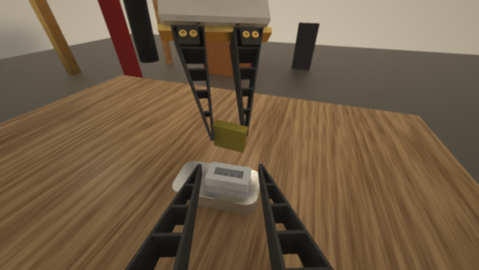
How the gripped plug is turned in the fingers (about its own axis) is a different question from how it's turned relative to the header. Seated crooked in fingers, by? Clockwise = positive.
+29°
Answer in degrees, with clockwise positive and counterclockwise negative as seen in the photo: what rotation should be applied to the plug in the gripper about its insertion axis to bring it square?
-29°
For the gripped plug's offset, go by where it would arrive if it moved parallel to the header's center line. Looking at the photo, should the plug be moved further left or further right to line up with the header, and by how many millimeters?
Further left, 1.9 mm
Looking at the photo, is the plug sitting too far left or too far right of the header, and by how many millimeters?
Too far right, 1.9 mm
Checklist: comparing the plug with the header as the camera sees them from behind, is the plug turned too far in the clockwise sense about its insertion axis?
Yes
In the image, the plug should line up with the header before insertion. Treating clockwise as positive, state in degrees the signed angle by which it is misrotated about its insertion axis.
+5°
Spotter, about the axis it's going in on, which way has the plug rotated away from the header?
Clockwise
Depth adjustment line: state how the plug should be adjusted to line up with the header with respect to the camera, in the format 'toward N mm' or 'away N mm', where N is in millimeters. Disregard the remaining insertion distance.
toward 8.3 mm
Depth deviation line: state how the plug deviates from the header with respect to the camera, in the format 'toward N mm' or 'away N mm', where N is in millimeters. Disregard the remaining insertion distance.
away 8.3 mm
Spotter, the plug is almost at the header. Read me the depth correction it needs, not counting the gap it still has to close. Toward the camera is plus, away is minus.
+8.3 mm
